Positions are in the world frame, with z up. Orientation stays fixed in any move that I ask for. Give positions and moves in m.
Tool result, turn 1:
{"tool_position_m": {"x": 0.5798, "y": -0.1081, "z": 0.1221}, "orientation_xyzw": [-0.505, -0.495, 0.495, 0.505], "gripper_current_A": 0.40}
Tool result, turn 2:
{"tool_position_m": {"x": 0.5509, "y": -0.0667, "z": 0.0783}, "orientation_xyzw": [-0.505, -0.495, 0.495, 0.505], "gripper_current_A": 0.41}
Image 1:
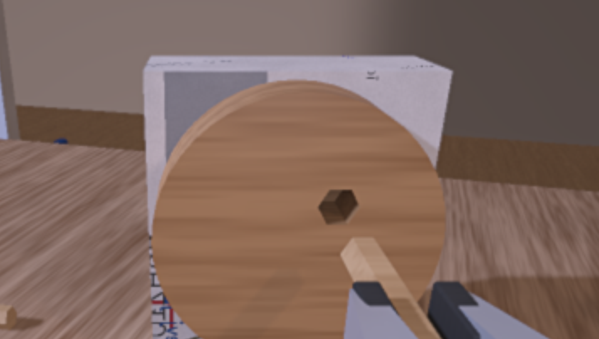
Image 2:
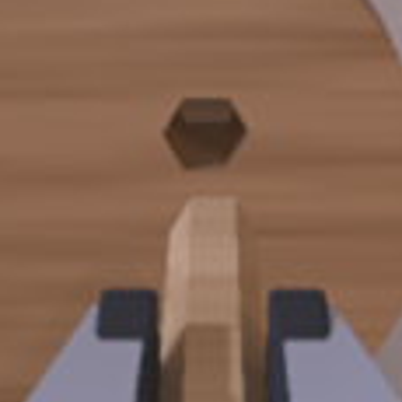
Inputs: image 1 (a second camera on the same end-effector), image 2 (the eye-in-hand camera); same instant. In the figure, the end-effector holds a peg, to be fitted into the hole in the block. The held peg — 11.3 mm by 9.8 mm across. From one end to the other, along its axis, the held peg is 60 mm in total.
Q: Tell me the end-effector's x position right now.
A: 0.5509
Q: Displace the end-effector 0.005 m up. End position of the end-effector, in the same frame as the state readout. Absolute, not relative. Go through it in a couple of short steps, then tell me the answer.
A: Now at {"x": 0.5509, "y": -0.0667, "z": 0.0783}
Move by {"x": 0.0000, "y": 0.0000, "z": 0.0050}
x: 0.5509 + 0.0000 = 0.5509
y: -0.0667 + 0.0000 = -0.0667
z: 0.0783 + 0.0050 = 0.0833
Final answer: {"x": 0.5509, "y": -0.0667, "z": 0.0833}
